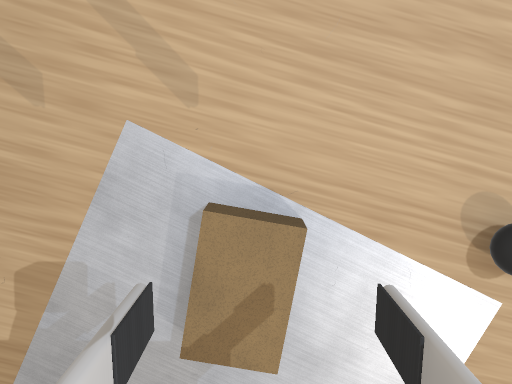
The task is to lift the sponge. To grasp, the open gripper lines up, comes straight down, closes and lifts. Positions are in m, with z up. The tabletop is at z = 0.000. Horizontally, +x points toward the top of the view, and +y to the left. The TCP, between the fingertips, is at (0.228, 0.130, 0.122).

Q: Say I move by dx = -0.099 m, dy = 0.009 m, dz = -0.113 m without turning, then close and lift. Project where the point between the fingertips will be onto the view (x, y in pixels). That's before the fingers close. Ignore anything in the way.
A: (248, 362)

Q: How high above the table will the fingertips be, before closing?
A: 0.009 m

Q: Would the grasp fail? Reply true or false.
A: true
